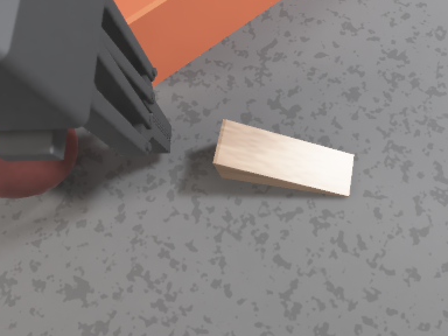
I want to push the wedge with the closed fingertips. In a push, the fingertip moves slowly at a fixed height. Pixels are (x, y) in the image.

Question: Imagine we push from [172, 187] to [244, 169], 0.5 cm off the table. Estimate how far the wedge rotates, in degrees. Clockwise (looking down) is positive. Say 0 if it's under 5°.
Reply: 0
